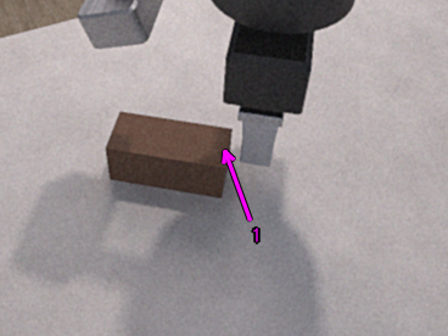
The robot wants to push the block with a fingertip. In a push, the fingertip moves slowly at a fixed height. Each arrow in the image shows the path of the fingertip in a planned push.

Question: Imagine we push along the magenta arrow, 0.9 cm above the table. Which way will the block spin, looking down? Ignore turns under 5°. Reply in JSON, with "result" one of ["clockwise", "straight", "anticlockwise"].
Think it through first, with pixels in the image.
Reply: The push goes from (249, 219) to (225, 151).
In the image, it goes mostly up.
The center of mass is at (170, 154). Projected to the push's height, it's at (170, 161).
The push's line passes right of the center of mass.
Pushing up, right of the center of mass, turns it counterclockwise.
Answer: {"result": "anticlockwise"}
